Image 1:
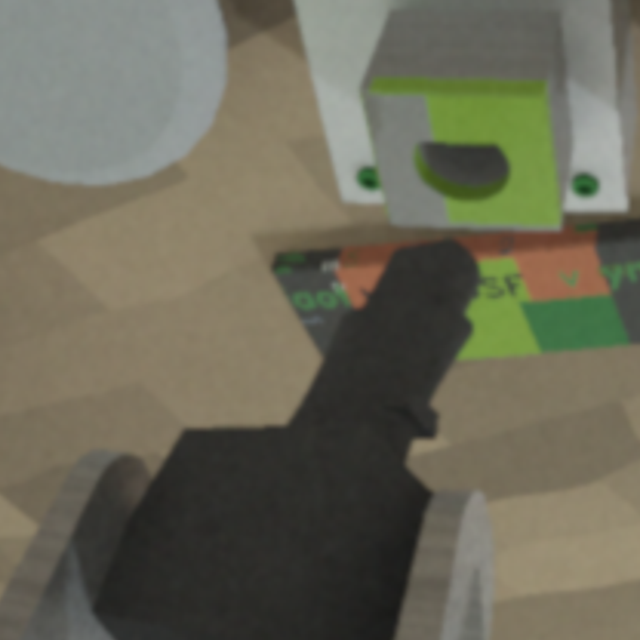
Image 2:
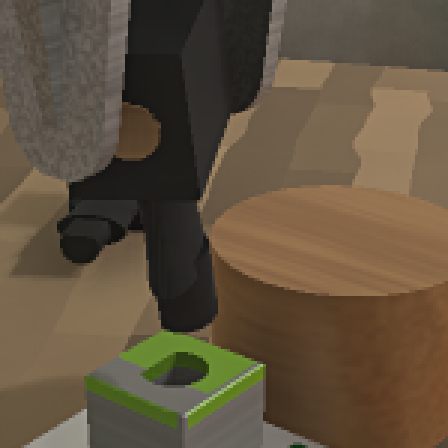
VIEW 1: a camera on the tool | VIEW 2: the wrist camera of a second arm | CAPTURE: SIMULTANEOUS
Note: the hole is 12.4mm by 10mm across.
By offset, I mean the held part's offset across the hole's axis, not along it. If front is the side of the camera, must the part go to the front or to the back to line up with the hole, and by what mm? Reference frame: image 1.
To the front, 3.9 mm.

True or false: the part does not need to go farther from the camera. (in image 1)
True

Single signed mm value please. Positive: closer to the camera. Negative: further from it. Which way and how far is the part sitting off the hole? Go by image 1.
-3.9

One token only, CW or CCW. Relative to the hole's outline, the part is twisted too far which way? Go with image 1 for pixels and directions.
CCW

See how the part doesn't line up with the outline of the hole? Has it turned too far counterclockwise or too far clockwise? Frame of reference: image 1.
counterclockwise

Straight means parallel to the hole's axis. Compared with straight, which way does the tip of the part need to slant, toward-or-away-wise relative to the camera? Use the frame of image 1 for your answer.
Away from the camera

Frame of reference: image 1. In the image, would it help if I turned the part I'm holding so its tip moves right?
No

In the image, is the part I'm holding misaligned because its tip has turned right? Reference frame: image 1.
Yes

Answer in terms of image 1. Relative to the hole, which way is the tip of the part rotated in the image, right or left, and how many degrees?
Right, 11 degrees
